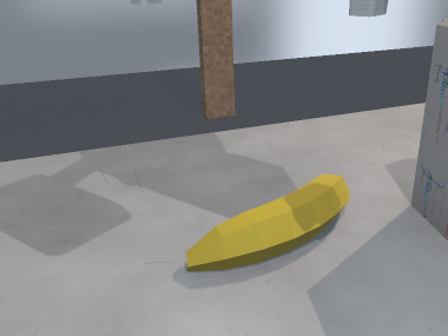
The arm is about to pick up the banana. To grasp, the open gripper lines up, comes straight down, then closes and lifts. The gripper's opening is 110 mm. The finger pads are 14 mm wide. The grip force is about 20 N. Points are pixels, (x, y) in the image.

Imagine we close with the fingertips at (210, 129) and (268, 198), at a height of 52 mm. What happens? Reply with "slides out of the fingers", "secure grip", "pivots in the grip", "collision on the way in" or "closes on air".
closes on air
